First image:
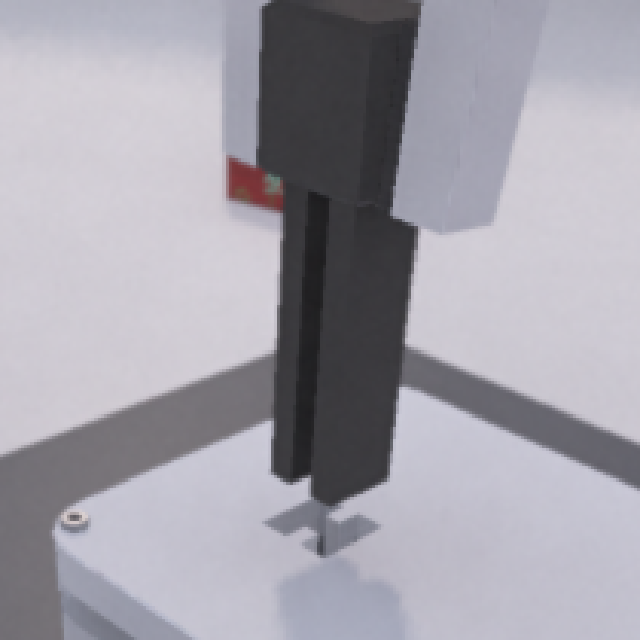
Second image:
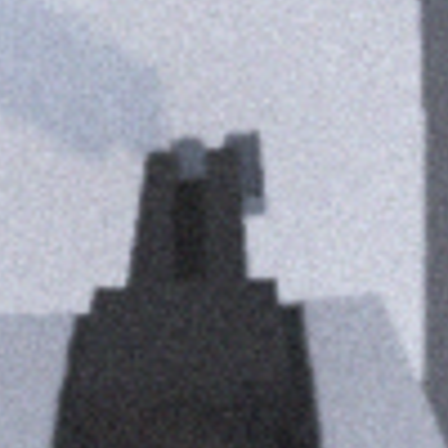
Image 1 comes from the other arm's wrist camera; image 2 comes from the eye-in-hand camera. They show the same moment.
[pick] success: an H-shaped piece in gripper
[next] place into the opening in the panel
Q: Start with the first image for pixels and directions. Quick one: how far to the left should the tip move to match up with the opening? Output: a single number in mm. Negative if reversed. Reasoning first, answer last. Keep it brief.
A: Tip at [329, 479], opening at [322, 524]
Gap along the axis ≈ 10.4 mm
Pushed straight in, it lands at [325, 538]
Its miss has a component of 3.5 px to the right
Scale that way ≈ 6.42 px/mm
Offset = 3.5 / 6.42 = 0.5 mm
Answer: 0.5

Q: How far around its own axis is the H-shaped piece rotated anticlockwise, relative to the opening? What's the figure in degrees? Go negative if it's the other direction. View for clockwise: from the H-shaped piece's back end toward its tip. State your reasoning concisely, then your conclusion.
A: Across its tip, its midline runs from [300, 462] to [359, 495]
Matched to the opening, that would run from [299, 463] to [360, 495]
So it's rolled about 2° clockwise
Answer: -2

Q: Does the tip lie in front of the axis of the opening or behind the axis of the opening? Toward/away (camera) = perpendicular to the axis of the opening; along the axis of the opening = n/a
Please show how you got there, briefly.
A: The first image: tip at [329, 479], opening at [322, 524]
The second image: tip at [195, 189], opening at [218, 177]
Let g be the gap along the axis, d the offset away from the first image's camera, and s the offset to the right in the first image
s ≈ 0.5 mm
In the first image it looks 6.8 mm out along the axis: 0.85 g + 0.53 d = 6.8
In the second image it looks -3.2 mm across the axis (right is positive): 0.7 d - 0.71 s = -3.2
Solving: g = 10.5 mm, d = -4.1 mm
Answer: In front

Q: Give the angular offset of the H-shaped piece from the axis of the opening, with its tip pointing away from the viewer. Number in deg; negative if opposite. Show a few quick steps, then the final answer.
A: If it were straight, the H-shaped piece would be seen about 60° from end-on
It's seen about 61° from end-on
Its back end leans 61 - 60 = 1° away from the viewer, so its tip points toward the viewer
Answer: -1
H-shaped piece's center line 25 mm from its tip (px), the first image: [343, 315]
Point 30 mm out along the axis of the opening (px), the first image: [335, 341]
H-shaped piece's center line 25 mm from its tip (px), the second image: [193, 274]
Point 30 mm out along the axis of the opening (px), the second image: [221, 269]
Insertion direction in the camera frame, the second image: [0.02, -0.41, 0.91]
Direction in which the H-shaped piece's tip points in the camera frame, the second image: [0.02, -0.42, 0.91]
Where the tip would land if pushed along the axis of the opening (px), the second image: [196, 163]
